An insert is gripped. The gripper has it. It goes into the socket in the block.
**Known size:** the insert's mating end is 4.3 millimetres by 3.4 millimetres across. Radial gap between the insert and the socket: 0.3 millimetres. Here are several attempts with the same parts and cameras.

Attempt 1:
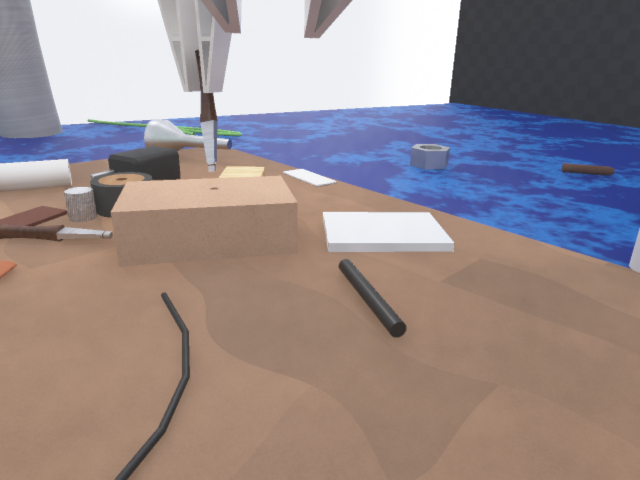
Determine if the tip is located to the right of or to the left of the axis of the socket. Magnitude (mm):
Left, 0.4 mm
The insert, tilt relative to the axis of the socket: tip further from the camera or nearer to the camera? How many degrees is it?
Nearer, 20°
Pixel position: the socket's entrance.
(214, 188)
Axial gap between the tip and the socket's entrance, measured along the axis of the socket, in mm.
8.0 mm

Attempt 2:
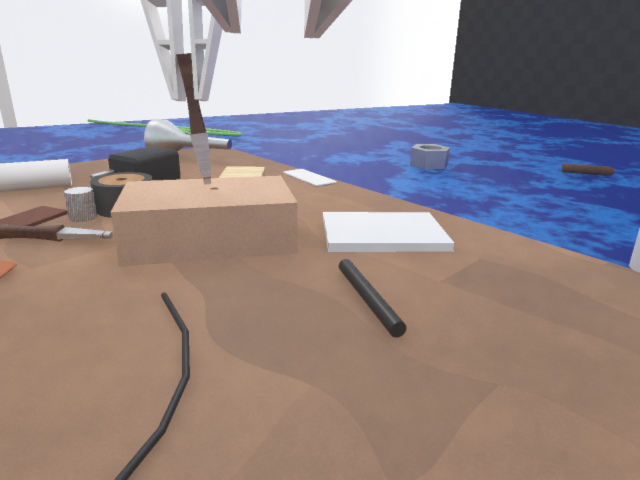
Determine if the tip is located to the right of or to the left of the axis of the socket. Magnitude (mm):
Left, 3.2 mm
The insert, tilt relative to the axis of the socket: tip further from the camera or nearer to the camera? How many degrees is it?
Nearer, 3°
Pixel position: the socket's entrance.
(214, 188)
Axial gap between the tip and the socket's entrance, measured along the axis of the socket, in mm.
3.3 mm

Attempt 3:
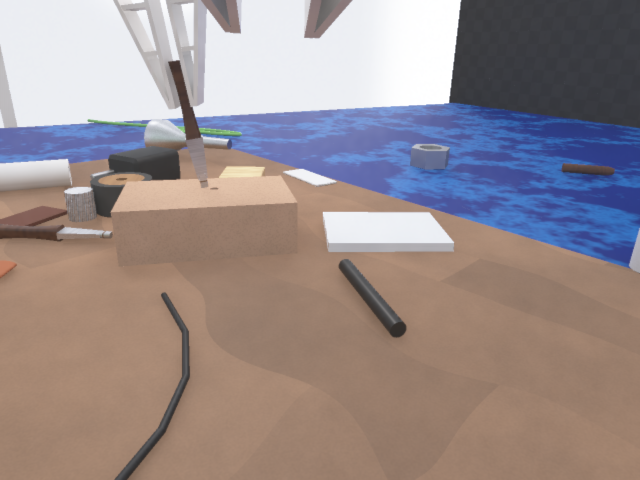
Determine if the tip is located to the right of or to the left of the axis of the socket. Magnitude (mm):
Left, 4.9 mm
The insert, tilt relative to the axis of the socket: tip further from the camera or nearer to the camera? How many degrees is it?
0°
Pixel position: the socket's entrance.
(214, 188)
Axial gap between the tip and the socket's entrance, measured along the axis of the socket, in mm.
0.4 mm

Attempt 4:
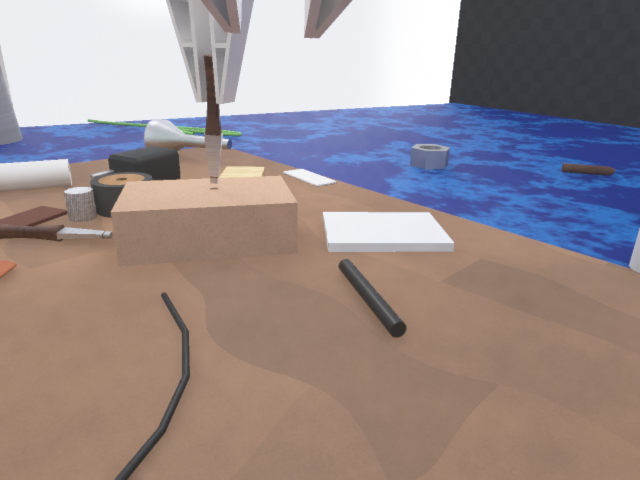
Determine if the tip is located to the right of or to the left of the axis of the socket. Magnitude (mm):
Right, 0.1 mm
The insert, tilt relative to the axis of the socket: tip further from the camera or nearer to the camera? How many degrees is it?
Further, 5°
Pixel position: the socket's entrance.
(214, 188)
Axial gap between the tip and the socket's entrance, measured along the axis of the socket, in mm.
2.6 mm

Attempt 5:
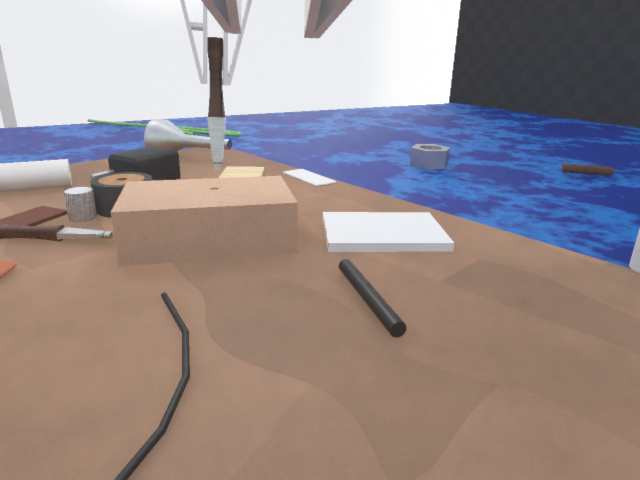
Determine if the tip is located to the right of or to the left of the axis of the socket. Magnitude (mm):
Right, 2.6 mm
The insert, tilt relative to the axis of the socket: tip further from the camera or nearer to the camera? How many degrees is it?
Nearer, 7°
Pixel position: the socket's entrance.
(214, 188)
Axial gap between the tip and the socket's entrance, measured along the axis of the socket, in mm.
10.8 mm

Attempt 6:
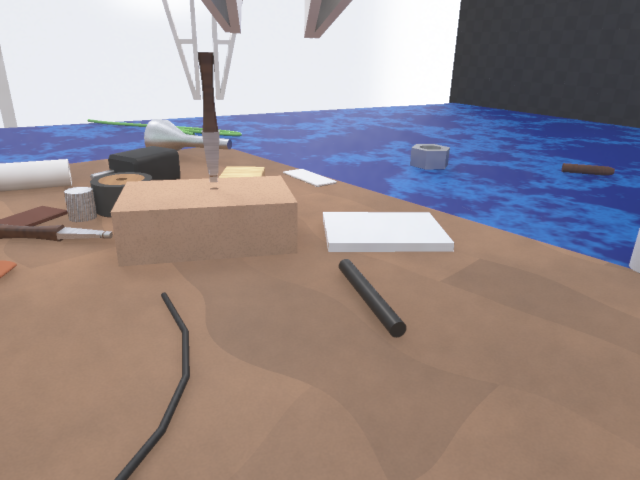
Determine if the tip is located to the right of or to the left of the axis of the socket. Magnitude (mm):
0.0 mm
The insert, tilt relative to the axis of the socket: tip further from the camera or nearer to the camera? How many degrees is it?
0°
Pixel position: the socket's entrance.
(214, 188)
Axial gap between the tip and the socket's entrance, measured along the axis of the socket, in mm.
3.9 mm

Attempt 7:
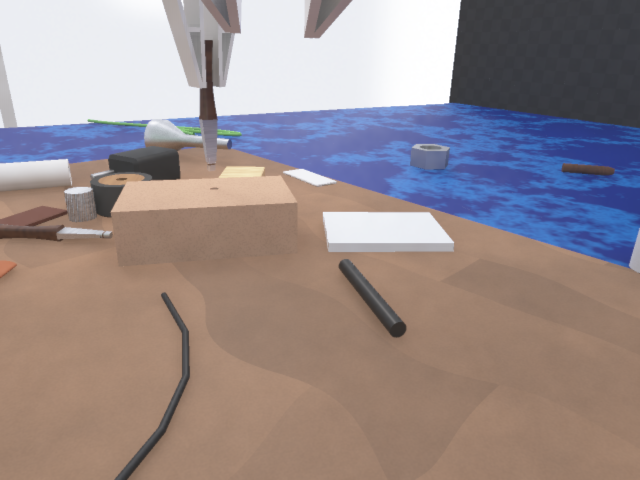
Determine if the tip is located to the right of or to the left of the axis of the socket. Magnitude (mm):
Left, 0.7 mm
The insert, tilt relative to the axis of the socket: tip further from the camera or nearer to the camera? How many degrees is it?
Nearer, 2°
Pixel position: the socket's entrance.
(214, 188)
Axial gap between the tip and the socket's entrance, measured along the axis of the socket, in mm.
9.4 mm

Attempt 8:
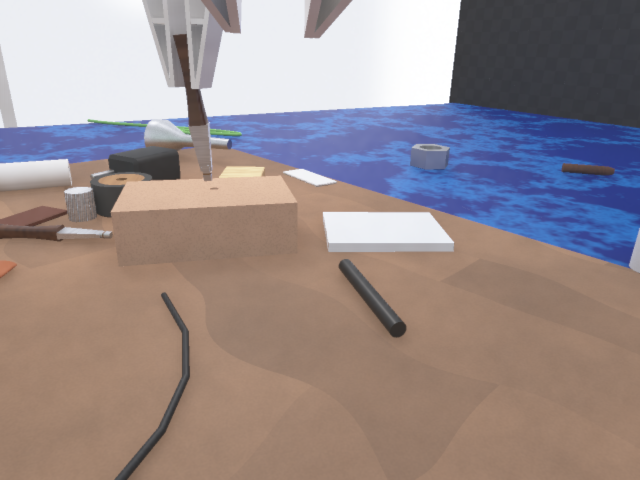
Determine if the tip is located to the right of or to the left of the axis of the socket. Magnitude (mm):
Left, 2.7 mm
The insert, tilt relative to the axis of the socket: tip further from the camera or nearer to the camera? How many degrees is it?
Further, 2°
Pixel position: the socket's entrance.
(214, 188)
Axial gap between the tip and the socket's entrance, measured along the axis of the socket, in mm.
11.6 mm
